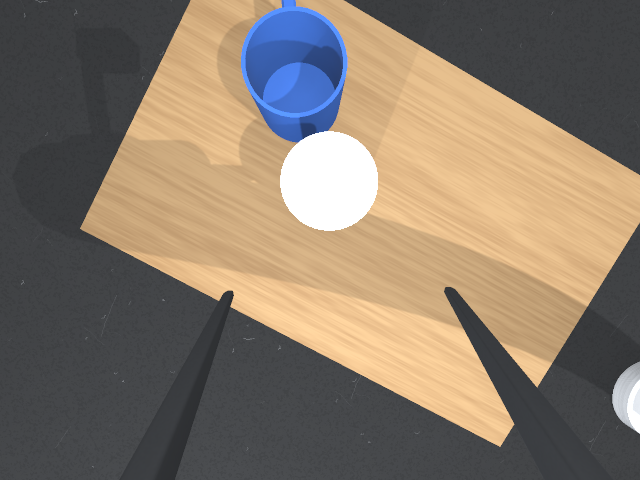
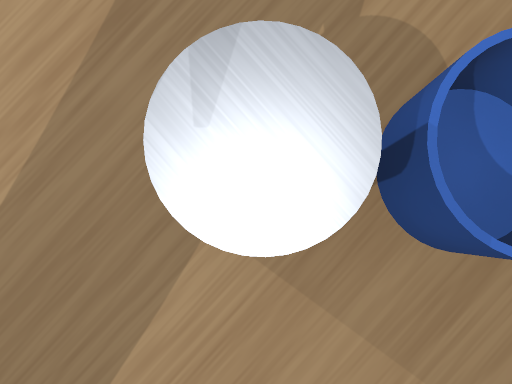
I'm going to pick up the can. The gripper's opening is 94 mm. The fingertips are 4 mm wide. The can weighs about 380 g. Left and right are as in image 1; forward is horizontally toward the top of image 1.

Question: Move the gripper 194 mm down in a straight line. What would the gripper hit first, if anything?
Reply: Nothing
